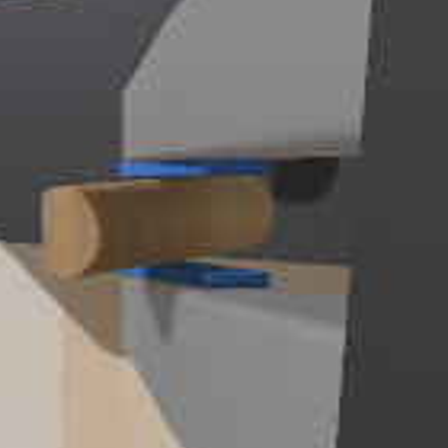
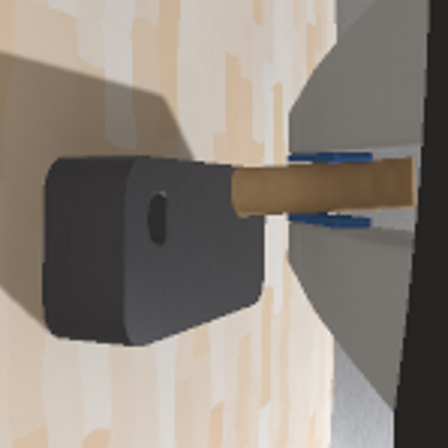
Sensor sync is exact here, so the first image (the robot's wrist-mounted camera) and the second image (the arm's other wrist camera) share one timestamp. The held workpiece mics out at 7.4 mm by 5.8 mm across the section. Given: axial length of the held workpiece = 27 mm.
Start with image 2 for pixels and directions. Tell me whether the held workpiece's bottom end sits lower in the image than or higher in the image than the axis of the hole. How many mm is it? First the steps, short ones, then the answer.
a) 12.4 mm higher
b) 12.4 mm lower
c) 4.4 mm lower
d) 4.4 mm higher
Tip at (238, 192), hole at (159, 218)
Gap along the axis ≈ 13.8 mm
Pushed straight in, it lands at (157, 191)
Its miss has a component of 27.3 px up in the image
Scale that way ≈ 6.18 px/mm
Offset = 27.3 / 6.18 = 4.4 mm
So: d
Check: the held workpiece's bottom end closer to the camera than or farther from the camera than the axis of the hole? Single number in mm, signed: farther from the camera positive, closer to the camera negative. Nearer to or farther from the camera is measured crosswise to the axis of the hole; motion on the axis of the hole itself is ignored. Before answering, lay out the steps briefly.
Image 2: tip at (238, 192), hole at (159, 218)
Image 1: tip at (238, 210), hole at (297, 165)
Let g be the gap along the axis, d the offset away from image 2's camera, and s the offset downward in image 2
s ≈ -4.4 mm
In image 2 it looks 11.9 mm out along the axis: 0.91 g + 0.42 d + 0.01 s = 11.9
In image 1 it looks 5.1 mm out along the axis: 0.45 g + 0.89 d = 5.1
Solving: g = 13.7 mm, d = -1.2 mm
So: -1.2
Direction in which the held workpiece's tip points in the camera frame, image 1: [0.70, -0.06, 0.71]
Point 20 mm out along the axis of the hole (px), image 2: (279, 221)
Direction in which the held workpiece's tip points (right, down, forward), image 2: [-0.91, 0.06, 0.40]
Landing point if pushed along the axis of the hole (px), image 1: (306, 209)
